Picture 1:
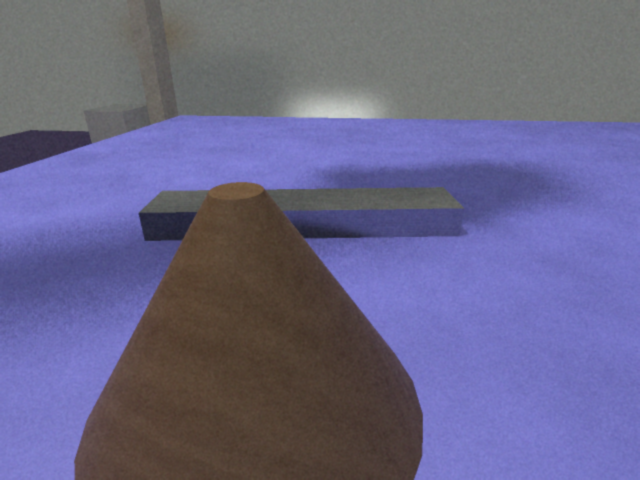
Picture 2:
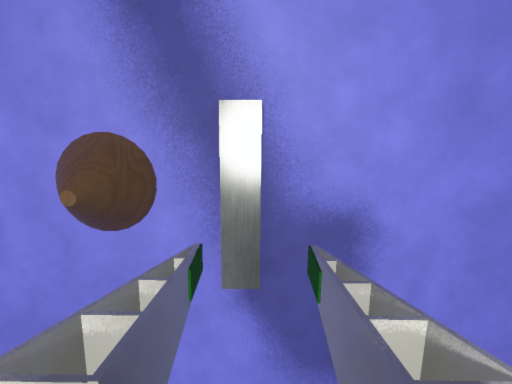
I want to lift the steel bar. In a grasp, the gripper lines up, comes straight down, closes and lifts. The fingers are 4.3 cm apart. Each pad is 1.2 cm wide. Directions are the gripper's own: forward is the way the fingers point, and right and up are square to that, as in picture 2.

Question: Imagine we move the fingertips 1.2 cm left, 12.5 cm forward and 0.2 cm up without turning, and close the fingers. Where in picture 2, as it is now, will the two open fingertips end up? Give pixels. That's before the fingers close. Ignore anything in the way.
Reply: (212, 190) and (268, 191)

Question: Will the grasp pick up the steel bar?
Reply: Yes.
